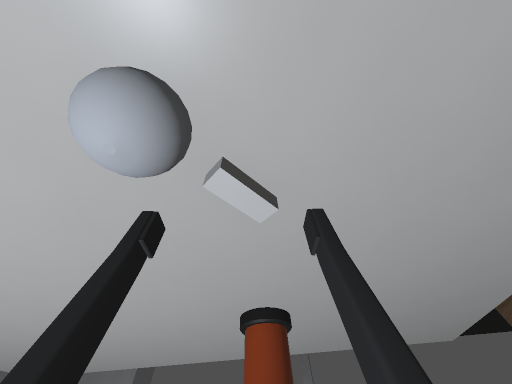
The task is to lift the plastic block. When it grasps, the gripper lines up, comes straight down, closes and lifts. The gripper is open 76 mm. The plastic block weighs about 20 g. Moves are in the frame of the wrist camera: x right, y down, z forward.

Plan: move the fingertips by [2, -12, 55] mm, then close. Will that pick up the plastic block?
Yes

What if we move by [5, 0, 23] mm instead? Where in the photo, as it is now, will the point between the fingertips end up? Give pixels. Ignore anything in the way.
[245, 214]

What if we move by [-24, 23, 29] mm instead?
[203, 247]

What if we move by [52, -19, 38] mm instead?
[311, 185]

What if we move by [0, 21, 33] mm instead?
[239, 242]
